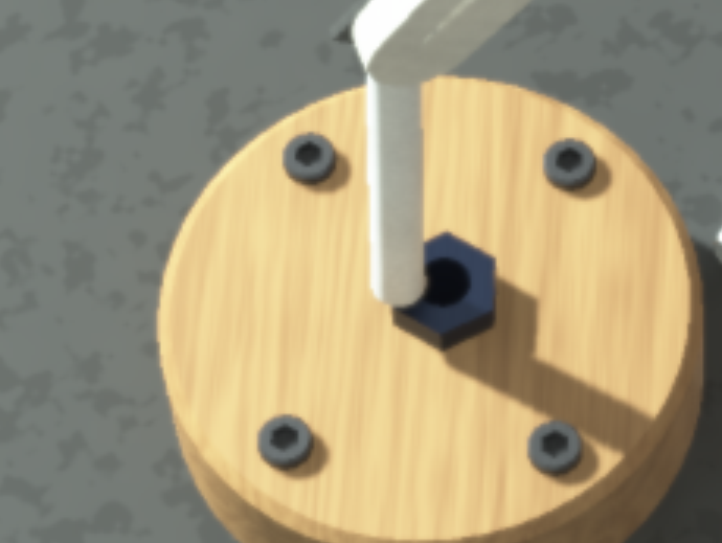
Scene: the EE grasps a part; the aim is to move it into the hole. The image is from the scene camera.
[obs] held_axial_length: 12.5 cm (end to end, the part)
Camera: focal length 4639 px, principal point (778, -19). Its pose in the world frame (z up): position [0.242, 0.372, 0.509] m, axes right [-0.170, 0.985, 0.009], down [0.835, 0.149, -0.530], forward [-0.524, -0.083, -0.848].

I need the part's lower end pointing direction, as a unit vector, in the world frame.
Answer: [0.10, -0.03, -0.99]
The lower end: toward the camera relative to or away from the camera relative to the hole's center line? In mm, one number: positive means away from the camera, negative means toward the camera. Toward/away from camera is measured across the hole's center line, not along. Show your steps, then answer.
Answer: Lower end at (398, 284), hole at (443, 282)
Gap along the axis ≈ 2.2 mm
Pushed straight in, it lands at (399, 293)
Its miss has a component of 5.7 px toward the camera
Scale that way ≈ 7.41 px/mm
Offset = 5.7 / 7.41 = 0.8 mm
Answer: -0.8
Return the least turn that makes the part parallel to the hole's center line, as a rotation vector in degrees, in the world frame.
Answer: [2, 6, 0]
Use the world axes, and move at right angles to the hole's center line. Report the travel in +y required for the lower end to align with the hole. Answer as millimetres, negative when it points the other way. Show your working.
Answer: Move right ≈ 5.3 mm, along [-0.31, 0.95, 0.00]
Move away from the camera ≈ 0.8 mm, along [-0.95, -0.31, 0.00]
y: 5.3 × 0.95 + 0.8 × -0.31 = 4.8 mm
Answer: 4.8
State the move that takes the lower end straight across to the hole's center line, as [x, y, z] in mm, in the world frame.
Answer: [-2.4, 4.8, 0.0]
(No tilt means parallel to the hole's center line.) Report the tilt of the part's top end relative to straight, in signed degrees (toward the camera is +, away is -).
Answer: -5°
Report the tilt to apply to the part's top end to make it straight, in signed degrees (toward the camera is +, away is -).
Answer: +5°
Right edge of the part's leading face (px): (424, 282)
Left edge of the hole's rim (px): (415, 285)
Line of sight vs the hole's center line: 28 degrees
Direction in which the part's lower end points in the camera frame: [-0.05, 0.60, 0.79]
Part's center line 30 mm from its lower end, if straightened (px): (382, 158)
